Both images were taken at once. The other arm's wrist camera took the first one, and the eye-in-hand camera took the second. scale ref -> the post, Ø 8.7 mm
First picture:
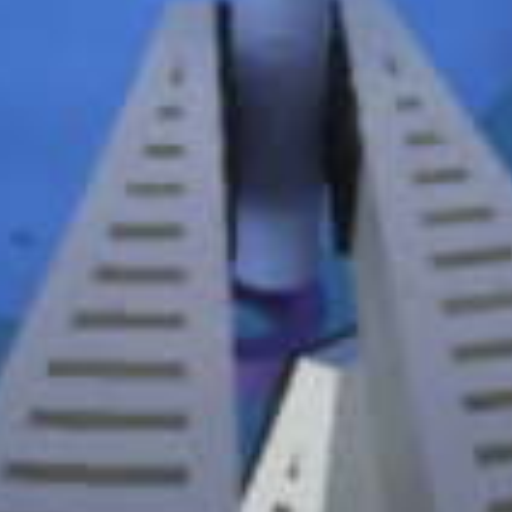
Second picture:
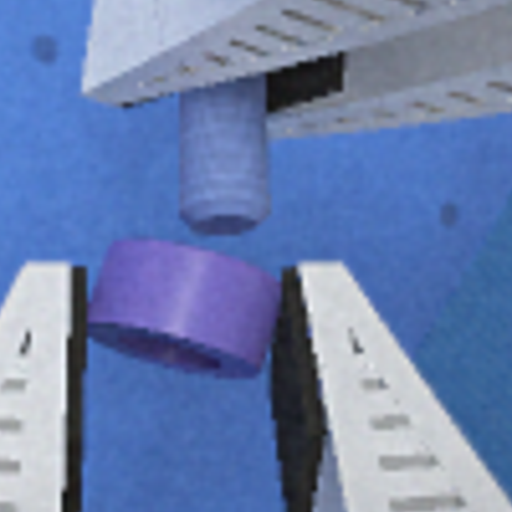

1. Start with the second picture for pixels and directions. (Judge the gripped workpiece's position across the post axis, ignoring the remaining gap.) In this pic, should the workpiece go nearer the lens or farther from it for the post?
Farther
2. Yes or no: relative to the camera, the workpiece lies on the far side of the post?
No
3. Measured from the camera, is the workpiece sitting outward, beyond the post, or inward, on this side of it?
Inward
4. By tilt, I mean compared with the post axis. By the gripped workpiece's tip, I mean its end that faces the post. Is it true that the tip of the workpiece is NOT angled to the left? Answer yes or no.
yes
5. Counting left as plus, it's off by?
2.7 mm
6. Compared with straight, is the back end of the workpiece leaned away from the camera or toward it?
Away from the camera
